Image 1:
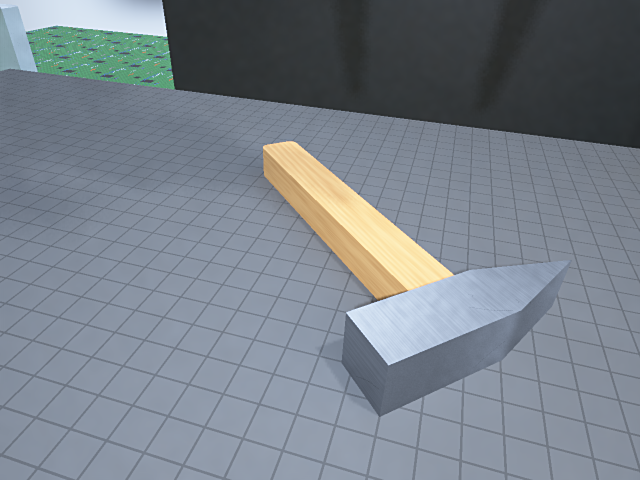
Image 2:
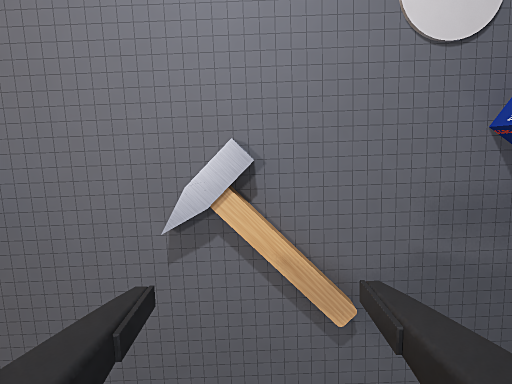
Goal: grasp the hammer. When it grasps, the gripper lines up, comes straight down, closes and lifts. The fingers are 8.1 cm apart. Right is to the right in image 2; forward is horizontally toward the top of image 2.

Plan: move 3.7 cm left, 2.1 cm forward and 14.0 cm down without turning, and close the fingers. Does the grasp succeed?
Yes.

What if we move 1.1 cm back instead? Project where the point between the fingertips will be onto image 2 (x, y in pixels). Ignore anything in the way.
[257, 319]

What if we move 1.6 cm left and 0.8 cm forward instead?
[217, 273]

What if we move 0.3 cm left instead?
[248, 292]

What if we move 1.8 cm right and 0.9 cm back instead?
[302, 314]
